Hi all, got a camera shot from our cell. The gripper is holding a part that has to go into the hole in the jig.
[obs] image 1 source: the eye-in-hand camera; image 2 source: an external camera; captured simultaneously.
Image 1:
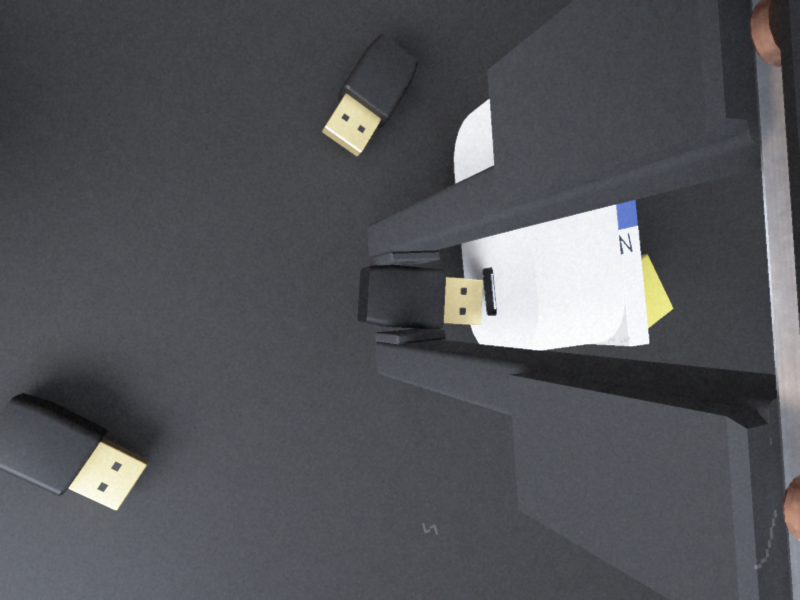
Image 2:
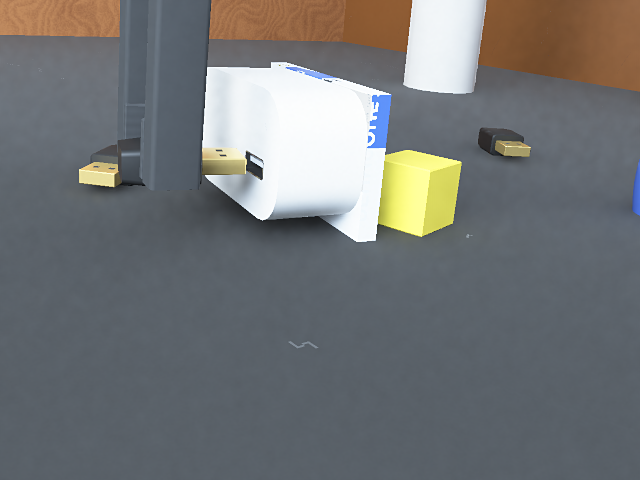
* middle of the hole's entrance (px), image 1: (489, 291)
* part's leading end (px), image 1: (478, 302)
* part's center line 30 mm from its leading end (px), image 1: (371, 295)
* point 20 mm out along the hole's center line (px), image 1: (423, 297)
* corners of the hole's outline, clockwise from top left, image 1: (483, 270), (492, 268), (496, 314), (487, 314)
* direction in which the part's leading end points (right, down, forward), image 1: [0.94, 0.07, 0.34]
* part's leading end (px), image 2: (241, 160)
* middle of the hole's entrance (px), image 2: (254, 165)
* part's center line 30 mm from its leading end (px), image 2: (128, 161)
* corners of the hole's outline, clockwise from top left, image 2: (246, 151), (263, 161), (262, 179), (245, 168)
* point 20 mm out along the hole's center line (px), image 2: (184, 167)
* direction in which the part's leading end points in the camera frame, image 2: [0.94, -0.04, 0.33]
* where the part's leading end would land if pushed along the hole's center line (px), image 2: (258, 160)
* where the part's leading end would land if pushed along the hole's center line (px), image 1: (494, 301)

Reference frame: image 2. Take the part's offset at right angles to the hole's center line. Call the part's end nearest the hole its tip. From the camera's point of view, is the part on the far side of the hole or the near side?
The near side

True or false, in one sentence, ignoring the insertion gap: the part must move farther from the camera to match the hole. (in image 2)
True, it must move farther from the camera.

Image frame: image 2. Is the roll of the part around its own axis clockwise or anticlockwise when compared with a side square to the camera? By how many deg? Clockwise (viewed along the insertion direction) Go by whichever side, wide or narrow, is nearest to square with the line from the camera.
clockwise, 15°

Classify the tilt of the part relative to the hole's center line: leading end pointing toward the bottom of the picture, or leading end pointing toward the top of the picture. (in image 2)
down

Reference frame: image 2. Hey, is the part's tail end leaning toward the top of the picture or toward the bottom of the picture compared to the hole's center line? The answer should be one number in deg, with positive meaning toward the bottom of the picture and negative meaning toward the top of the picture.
-2

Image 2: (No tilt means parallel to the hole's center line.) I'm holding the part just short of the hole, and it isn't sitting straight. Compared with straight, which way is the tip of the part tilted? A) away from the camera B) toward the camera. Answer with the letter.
B

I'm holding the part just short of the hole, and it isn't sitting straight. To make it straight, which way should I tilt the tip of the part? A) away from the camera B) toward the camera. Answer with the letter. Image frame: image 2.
A

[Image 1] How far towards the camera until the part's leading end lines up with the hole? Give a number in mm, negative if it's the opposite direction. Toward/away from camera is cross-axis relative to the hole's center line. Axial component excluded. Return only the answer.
-2.1

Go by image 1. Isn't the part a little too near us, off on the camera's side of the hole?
Yes

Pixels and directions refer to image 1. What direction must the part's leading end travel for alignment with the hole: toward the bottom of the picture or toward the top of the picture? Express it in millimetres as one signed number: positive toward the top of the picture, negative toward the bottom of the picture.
+2.7

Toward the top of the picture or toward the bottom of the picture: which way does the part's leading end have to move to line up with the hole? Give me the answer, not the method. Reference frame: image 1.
up
